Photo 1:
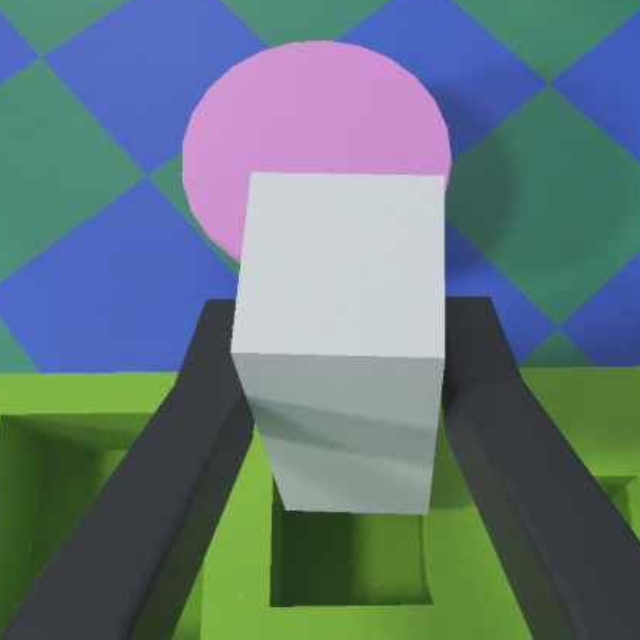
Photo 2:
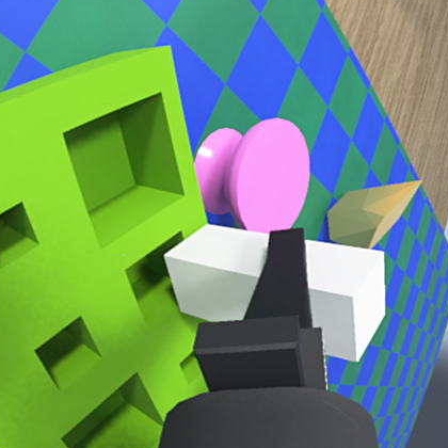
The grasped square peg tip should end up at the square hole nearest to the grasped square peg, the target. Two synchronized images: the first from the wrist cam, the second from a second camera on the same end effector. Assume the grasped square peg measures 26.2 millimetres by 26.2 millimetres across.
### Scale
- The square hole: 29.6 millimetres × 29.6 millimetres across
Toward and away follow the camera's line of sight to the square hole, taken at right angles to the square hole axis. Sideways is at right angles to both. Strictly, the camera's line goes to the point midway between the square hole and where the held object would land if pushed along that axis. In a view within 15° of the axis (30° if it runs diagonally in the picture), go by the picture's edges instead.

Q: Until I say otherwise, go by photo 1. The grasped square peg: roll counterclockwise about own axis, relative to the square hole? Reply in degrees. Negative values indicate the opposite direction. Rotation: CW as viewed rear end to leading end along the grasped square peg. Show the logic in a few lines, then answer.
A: Across its leading end, its midline runs from (291,440) to (428,444)
Matched to the square hole, that would run from (291,443) to (428,440)
So it's rolled about 3° clockwise
Final answer: -3
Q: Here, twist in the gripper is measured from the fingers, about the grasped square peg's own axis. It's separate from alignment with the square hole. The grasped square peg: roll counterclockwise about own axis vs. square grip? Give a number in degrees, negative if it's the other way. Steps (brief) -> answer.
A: Across its leading end, its midline runs from (291,440) to (428,444)
Square in the fingers, that would run from (291,444) to (428,440)
So it's rolled about 3° clockwise
Final answer: -3
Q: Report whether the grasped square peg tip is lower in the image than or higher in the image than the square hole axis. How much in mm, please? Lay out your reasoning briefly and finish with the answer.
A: Leading end at (359,442), square hole at (350,520)
Gap along the axis ≈ 2.4 mm
Pushed straight in, it lands at (359,445)
Its miss has a component of 74.8 px up in the image
Scale that way ≈ 5.4 px/mm
Offset = 74.8 / 5.4 = 13.9 mm
Final answer: higher, 13.9 mm
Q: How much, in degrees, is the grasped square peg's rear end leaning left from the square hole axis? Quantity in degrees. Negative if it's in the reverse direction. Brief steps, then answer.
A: Leading end at (359,442)
50 mm back along its center line: (349,337)
If it were straight, that would be at (361,363)
The difference has a component of 11.9 px left
At about 6.72 px/mm, that's 11.9 / 6.72 = 1.8 mm
Its rear end leans asin(1.8 / 50) = 2° that way, so its leading end points right
Final answer: 2
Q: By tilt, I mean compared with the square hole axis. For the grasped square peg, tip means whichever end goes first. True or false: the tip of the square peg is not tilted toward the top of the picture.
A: True
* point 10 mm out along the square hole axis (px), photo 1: (350,510)
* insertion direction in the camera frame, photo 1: [-0.01, 0.47, 0.88]
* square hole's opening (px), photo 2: (164,281)
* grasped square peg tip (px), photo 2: (193,267)
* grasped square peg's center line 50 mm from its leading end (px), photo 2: (302,292)
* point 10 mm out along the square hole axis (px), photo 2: (181,288)
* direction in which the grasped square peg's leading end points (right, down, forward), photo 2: [-0.87, -0.11, 0.47]
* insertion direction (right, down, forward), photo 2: [-0.84, -0.18, 0.52]
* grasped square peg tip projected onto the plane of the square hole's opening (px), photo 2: (189,266)
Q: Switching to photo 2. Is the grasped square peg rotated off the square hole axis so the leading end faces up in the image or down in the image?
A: down
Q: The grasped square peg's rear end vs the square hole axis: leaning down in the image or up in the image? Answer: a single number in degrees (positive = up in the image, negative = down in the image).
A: 5
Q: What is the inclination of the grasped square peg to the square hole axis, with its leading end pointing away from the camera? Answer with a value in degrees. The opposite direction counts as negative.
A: -2
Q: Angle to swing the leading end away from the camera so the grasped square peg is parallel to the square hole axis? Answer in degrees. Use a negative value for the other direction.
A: 2
